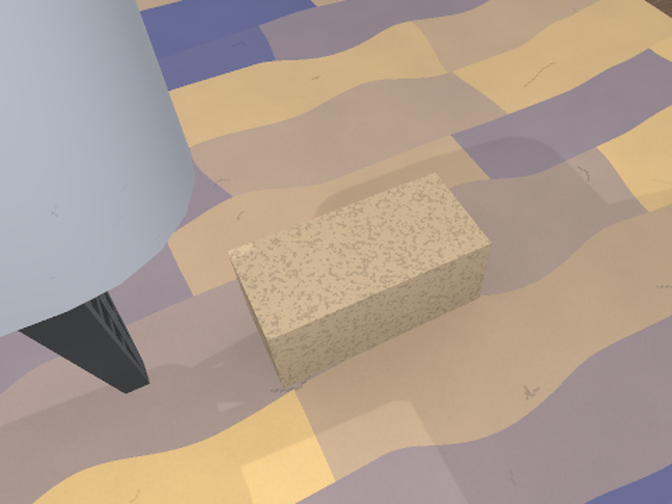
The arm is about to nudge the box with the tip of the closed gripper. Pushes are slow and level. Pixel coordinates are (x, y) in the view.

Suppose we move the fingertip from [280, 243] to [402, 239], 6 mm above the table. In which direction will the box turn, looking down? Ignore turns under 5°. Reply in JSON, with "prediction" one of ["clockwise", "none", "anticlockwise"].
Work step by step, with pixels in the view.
In the view, it goes mostly right.
The center of mass is at [362, 276]. Projected to the push's height, it's at [363, 290].
The push's line passes above the center of mass.
Pushing right, above the center of mass, turns it clockwise.
Answer: {"prediction": "clockwise"}
